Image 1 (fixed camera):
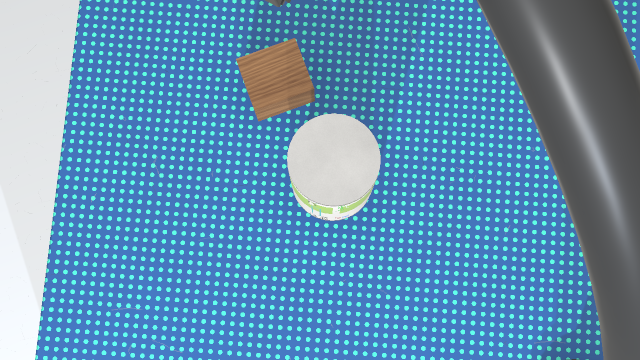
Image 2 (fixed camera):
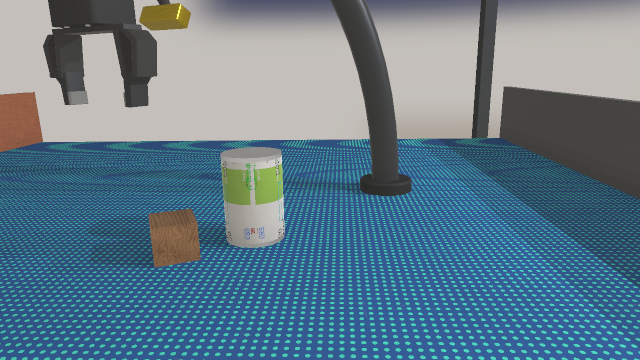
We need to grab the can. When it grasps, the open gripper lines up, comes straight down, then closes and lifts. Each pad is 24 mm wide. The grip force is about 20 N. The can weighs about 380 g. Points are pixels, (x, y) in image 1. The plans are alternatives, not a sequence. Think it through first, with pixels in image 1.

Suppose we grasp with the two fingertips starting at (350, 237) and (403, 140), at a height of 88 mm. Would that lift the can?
Way in: clear.
The fingers overlap it by 22 mm from their tips.
They meet a corner or a slope.
That's too steep for friction to hold.
Answer: No.

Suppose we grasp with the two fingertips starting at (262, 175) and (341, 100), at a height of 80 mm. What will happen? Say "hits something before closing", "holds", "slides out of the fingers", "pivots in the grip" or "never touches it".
Way in: clear.
The fingers overlap it by 30 mm from their tips.
They meet a corner or a slope.
That's too steep for friction to hold.
Answer: slides out of the fingers

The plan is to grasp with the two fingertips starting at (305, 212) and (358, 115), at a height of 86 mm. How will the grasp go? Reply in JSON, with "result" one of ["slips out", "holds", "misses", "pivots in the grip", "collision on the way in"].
Way in: clear.
The fingers overlap it by 24 mm from their tips.
Width at the pads: 73 mm
Once gripped, the pads press on it head-on.
Weight: about 380 g
Center of mass: (332, 170), 2 mm horizontally from the middle of where it's gripped
The pads can hold that.
Answer: {"result": "holds"}

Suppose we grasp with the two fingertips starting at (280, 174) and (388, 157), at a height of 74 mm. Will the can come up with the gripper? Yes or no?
Way in: clear.
The fingers overlap it by 36 mm from their tips.
Width at the pads: 73 mm
Once gripped, the pads press on it head-on.
Weight: about 380 g
Center of mass: (332, 170), 1 mm horizontally from the middle of where it's gripped
The pads can hold that.
Answer: Yes

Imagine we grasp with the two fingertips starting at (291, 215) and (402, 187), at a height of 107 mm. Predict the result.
Way in: clear.
The fingers overlap it by 3 mm from their tips.
They meet a corner or a slope.
That's too steep for friction to hold.
Answer: It slips out as the fingers close.

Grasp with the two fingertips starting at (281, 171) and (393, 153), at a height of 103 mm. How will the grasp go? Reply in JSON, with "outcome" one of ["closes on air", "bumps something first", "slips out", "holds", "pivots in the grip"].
Way in: clear.
The fingers overlap it by 7 mm from their tips.
Width at the pads: 73 mm
Once gripped, the pads press on it head-on.
Weight: about 380 g
Center of mass: (332, 170), 2 mm horizontally from the middle of where it's gripped
The pads can hold that.
Answer: {"outcome": "holds"}
